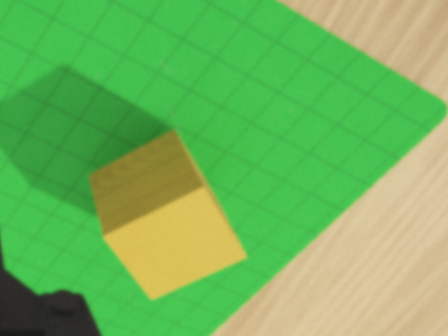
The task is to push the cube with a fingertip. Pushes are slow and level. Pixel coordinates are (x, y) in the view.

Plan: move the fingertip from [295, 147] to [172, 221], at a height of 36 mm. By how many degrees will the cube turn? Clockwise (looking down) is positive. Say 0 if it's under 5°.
0
